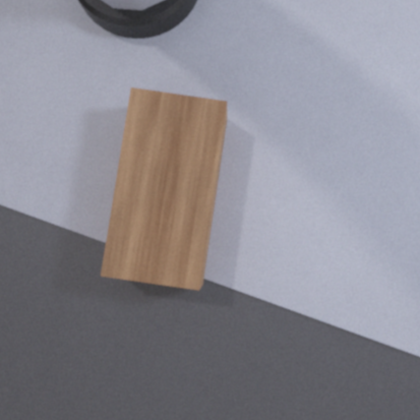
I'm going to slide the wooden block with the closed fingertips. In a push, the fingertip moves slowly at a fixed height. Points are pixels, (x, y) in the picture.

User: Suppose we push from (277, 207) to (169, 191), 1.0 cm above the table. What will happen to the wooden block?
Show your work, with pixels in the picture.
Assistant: In the picture, it goes mostly left.
The center of mass is at (168, 191).
The push's line passes through the center of mass.
Pushing left, through the center of mass, slides it with almost no turn.
Answer: It slides along with almost no turn.
